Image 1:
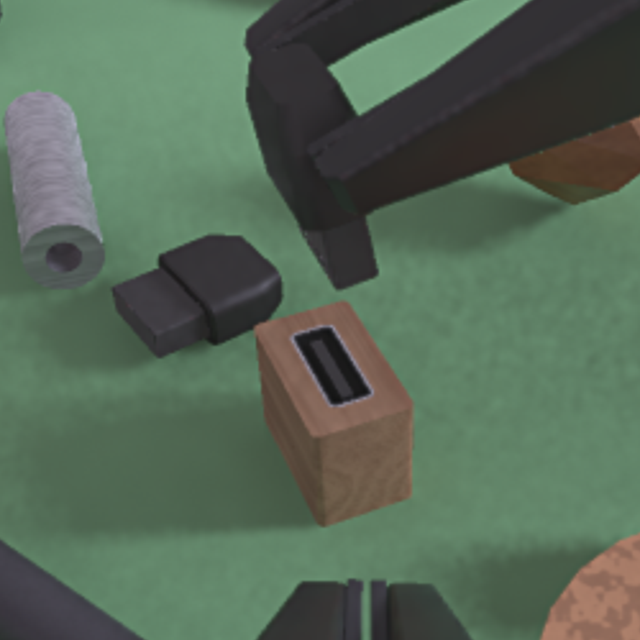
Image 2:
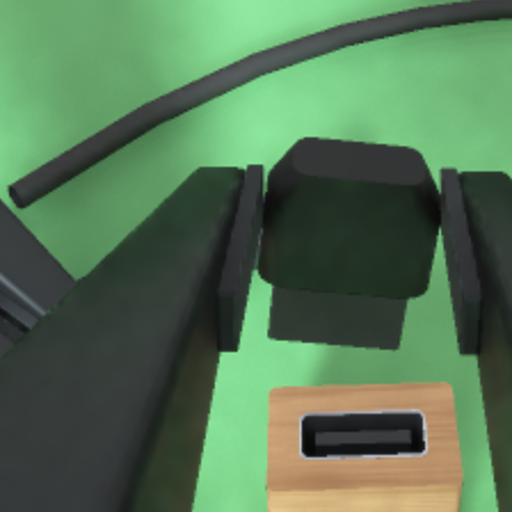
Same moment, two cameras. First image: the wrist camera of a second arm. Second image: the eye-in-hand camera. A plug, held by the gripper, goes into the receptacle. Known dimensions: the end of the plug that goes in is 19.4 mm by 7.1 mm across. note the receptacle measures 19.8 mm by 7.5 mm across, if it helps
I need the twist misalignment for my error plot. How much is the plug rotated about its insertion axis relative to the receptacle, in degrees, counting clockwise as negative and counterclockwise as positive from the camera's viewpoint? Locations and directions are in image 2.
-3°

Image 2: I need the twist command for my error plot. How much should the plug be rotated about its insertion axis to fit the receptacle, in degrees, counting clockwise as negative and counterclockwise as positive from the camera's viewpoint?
3°

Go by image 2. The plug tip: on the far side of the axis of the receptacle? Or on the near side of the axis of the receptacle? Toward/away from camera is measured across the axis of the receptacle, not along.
near side

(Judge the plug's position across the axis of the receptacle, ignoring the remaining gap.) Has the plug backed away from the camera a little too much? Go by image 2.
No

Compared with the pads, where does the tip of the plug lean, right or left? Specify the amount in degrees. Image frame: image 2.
left, 6°

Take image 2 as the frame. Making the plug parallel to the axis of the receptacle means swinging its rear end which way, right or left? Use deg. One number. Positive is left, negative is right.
6

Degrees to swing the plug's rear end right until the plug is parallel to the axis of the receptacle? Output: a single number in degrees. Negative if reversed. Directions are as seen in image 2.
-6

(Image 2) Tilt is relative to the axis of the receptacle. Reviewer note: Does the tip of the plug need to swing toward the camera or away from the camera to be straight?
The tip needs to swing 9° away from the camera.

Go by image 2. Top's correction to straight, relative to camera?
9° toward the camera.

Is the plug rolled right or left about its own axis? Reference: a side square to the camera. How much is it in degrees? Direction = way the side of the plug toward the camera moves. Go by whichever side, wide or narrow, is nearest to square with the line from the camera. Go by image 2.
right, 5°
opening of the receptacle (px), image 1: [331, 364]
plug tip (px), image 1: [338, 253]
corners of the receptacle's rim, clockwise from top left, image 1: [291, 336], [330, 325], [373, 394], [332, 407]
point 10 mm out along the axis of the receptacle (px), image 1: [328, 321]
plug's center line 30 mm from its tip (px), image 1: [293, 76]
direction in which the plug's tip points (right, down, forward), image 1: [0.18, 0.74, 0.65]
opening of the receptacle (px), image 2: [363, 434]
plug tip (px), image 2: [333, 328]
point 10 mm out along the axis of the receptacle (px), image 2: [364, 397]
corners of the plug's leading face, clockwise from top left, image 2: [270, 305], [397, 317], [399, 352], [266, 340]
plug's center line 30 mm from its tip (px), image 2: [358, 164]
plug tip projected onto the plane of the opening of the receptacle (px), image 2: [333, 437]
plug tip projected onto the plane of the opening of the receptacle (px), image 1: [343, 381]

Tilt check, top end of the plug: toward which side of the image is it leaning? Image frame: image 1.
Left

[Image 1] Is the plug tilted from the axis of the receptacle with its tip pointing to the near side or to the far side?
near side
